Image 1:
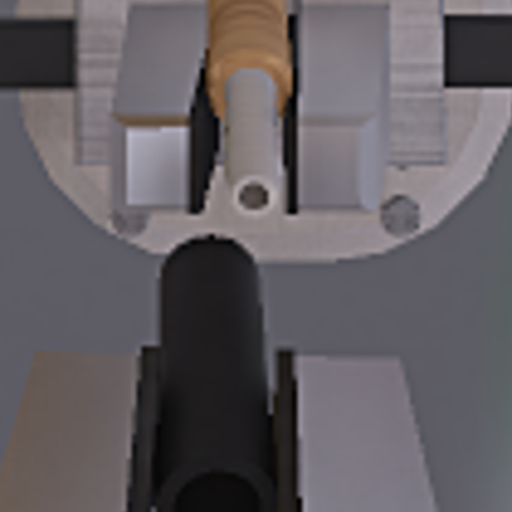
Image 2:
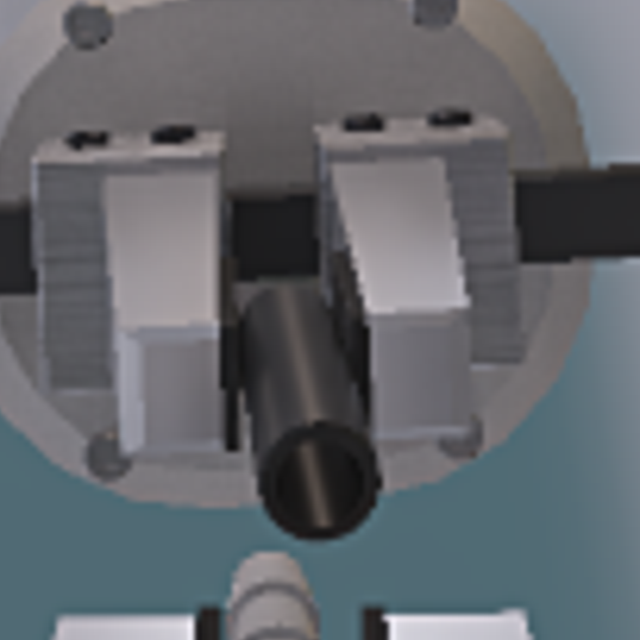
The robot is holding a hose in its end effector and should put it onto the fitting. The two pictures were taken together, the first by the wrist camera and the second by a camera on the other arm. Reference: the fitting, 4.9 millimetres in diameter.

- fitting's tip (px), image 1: [254, 196]
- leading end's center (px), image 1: [209, 278]
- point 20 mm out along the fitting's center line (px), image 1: [259, 333]
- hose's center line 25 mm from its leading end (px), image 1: [217, 495]
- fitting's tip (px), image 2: [269, 585]
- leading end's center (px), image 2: [320, 484]
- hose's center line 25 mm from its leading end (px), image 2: [288, 342]
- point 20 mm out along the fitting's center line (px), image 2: [256, 443]
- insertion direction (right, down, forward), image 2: [0.06, 0.08, -1.00]
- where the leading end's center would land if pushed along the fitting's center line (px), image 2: [335, 579]
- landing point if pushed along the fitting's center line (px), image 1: [210, 195]
